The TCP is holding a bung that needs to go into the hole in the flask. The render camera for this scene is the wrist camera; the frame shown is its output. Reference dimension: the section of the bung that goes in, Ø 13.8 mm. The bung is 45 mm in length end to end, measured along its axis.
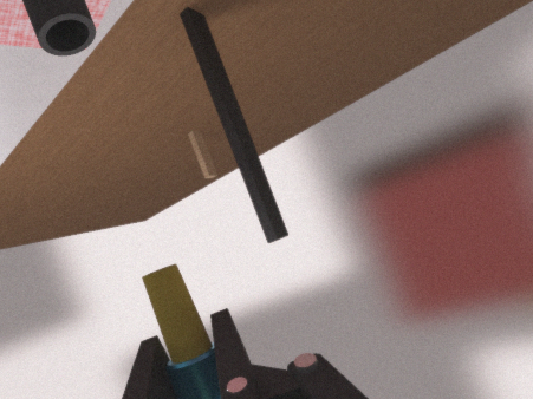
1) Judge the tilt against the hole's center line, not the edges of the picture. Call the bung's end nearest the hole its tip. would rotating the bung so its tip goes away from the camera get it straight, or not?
no

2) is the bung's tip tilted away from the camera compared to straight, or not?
yes
